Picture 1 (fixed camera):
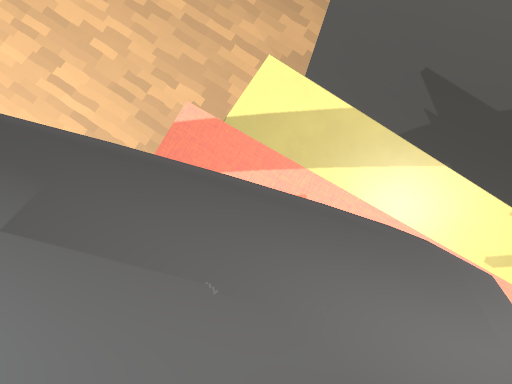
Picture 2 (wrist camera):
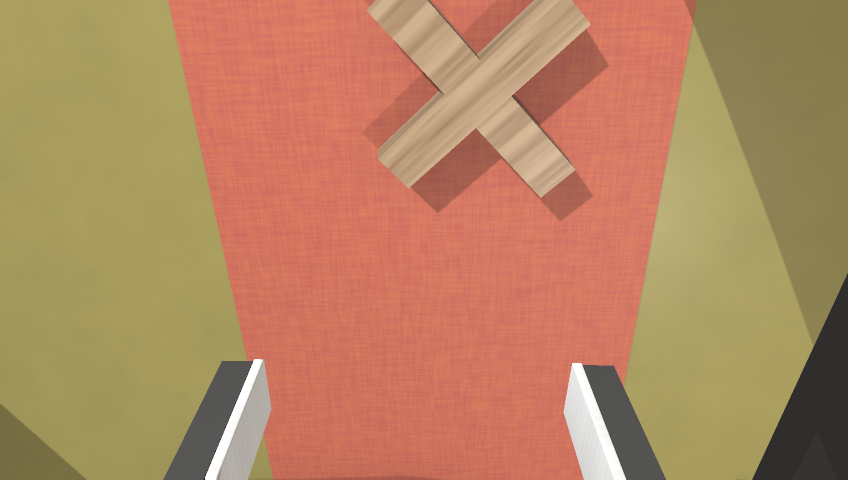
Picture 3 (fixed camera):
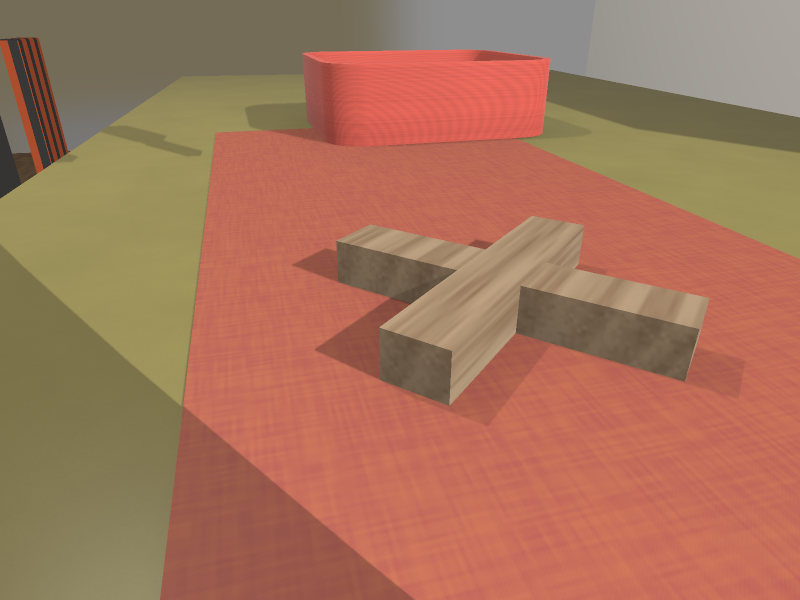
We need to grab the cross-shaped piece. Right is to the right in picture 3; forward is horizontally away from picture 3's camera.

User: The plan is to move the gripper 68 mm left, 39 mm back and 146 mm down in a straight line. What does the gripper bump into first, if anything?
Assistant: Nothing
